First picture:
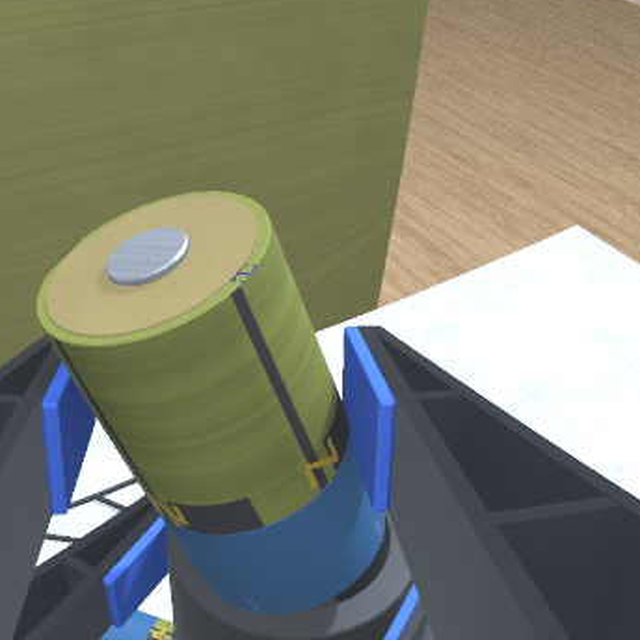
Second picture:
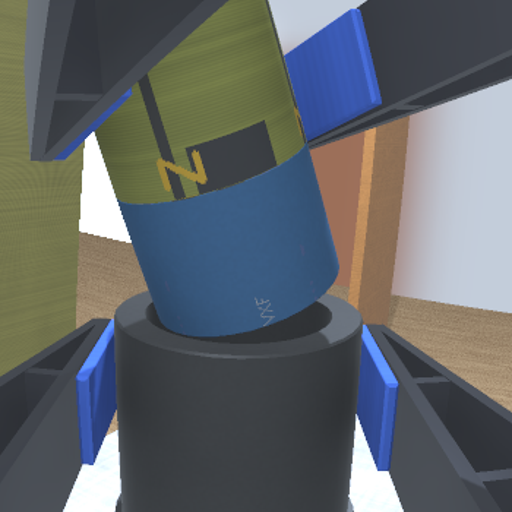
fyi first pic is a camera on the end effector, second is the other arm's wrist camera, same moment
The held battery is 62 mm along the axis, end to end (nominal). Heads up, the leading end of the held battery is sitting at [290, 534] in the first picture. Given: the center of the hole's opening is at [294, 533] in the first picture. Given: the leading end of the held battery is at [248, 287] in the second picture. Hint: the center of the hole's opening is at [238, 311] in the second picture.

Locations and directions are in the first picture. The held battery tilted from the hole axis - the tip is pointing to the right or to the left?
Right

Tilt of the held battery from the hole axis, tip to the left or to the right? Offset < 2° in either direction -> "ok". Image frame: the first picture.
Right
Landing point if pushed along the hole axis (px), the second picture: [247, 320]
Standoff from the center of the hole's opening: 6.1 mm

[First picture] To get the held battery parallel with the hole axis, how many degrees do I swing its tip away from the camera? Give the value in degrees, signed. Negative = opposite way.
-1.9
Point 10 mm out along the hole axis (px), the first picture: [297, 498]
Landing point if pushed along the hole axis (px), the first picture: [289, 555]
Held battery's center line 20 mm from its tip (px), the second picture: [215, 183]
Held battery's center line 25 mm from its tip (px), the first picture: [241, 442]
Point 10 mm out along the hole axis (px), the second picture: [239, 259]

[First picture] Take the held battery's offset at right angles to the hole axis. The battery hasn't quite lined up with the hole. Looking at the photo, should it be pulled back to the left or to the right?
It should be pulled back to the right.

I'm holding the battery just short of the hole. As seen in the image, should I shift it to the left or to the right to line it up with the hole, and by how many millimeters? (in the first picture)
To the right, 0.6 mm

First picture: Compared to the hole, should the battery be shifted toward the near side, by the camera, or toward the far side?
Toward the far side, 5.1 mm.

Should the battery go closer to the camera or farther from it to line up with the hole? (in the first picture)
Farther
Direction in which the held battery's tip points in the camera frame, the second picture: [0.27, 0.94, 0.20]
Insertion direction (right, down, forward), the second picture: [-0.02, 1.00, 0.03]

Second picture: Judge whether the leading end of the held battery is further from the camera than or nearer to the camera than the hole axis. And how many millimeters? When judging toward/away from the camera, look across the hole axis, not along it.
4.9 mm nearer
